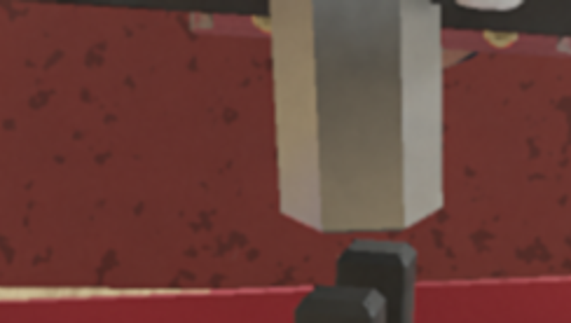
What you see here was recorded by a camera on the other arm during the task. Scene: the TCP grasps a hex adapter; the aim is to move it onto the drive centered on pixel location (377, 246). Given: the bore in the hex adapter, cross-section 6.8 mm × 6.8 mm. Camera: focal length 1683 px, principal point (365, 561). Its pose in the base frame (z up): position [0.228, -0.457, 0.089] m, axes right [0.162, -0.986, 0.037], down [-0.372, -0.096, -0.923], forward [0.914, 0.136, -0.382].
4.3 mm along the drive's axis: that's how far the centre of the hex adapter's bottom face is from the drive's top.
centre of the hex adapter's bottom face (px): (361, 212)
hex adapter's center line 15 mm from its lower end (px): (356, 25)
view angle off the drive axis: 78°
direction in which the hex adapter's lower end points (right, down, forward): [0.03, 0.88, 0.47]
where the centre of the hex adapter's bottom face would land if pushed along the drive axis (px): (359, 263)
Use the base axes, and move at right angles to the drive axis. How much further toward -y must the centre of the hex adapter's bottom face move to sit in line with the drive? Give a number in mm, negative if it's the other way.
0
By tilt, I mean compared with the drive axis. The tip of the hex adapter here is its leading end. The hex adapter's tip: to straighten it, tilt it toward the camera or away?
Toward, by 5°.
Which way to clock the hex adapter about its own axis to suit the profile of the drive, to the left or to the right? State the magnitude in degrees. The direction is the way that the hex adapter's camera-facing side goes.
left, 11°
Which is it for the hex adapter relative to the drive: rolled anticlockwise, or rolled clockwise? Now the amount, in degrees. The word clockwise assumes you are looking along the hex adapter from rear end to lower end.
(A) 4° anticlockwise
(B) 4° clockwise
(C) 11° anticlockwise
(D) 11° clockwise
C
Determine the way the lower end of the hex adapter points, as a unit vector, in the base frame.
[0.10, -0.05, -0.99]
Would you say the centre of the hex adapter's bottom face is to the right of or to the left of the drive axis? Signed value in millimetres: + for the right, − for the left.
-1
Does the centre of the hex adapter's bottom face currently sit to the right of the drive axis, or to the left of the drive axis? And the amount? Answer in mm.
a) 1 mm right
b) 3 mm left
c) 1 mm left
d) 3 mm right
c
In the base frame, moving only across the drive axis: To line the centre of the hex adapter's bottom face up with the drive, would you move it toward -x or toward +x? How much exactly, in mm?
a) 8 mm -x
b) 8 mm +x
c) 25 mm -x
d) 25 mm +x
b
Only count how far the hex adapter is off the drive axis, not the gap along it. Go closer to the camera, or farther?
Farther.
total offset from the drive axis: 8 mm
